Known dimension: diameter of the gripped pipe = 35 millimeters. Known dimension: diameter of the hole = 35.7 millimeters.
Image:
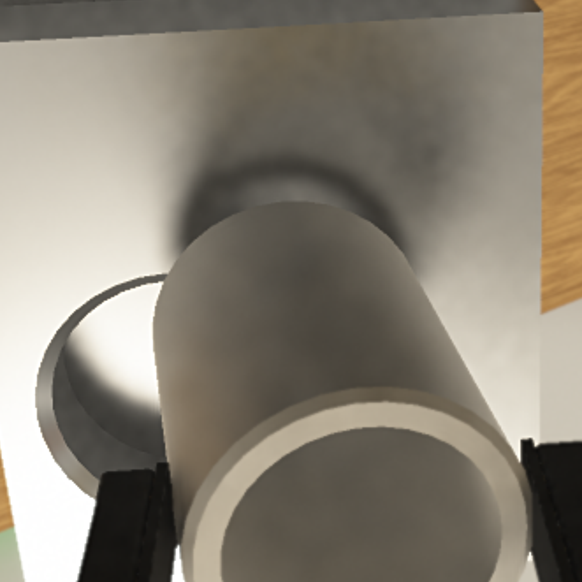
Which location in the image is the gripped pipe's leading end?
(290, 329)

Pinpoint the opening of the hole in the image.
(182, 405)

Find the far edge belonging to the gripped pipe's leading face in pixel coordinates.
(285, 448)

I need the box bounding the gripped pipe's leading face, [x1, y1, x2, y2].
[152, 201, 422, 448]

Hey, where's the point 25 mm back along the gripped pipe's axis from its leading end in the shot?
(321, 423)

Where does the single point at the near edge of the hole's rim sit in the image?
(182, 287)

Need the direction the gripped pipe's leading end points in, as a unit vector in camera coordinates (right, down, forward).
[-0.22, -0.44, 0.87]

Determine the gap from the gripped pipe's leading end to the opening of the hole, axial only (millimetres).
9.1

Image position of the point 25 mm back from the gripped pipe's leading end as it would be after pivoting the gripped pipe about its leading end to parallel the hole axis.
(295, 424)

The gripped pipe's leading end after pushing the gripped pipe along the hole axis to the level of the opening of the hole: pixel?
(288, 300)

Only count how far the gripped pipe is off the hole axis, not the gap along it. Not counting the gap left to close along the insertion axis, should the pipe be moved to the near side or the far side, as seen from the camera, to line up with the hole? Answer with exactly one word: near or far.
far

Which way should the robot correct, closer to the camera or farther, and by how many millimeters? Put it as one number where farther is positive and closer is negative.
+16.2 mm

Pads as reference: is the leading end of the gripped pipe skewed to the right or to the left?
Left

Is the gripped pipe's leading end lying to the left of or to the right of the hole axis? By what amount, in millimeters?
14.0 mm right

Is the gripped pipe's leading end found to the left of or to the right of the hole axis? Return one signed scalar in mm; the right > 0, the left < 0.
14.0

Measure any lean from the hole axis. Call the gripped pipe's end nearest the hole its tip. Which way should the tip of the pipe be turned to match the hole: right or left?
Right

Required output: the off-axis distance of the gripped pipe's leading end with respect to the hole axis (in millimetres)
21.4
